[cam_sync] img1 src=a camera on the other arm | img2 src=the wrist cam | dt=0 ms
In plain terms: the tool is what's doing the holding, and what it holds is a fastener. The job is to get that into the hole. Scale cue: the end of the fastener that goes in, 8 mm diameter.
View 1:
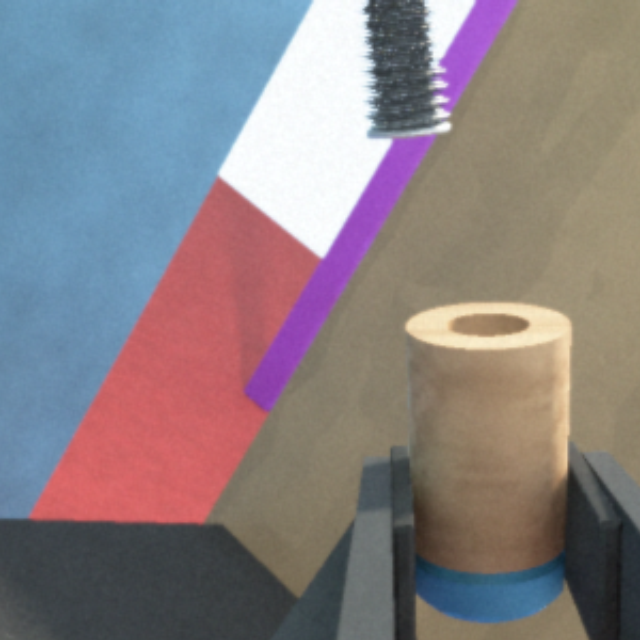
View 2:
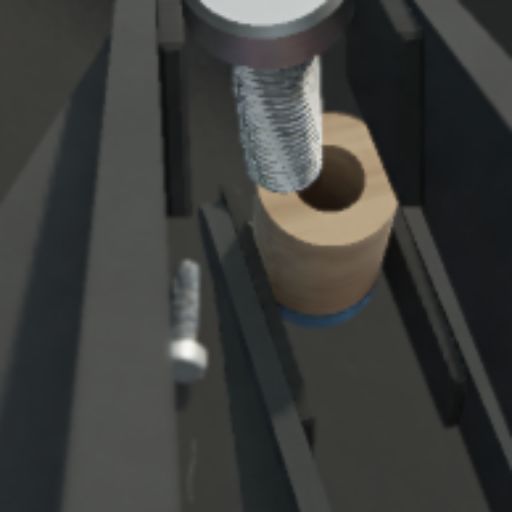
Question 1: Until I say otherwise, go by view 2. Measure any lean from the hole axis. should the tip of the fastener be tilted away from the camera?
yes
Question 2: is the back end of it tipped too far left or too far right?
left
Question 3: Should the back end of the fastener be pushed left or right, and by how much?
Right, 5°
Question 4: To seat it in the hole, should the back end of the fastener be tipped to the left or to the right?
right
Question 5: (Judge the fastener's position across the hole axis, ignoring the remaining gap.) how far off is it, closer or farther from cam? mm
closer, 7.1 mm
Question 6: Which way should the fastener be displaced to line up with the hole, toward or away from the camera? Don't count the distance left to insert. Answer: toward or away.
away
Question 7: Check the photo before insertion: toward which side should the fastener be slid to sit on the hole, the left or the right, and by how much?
The right, 5.0 mm
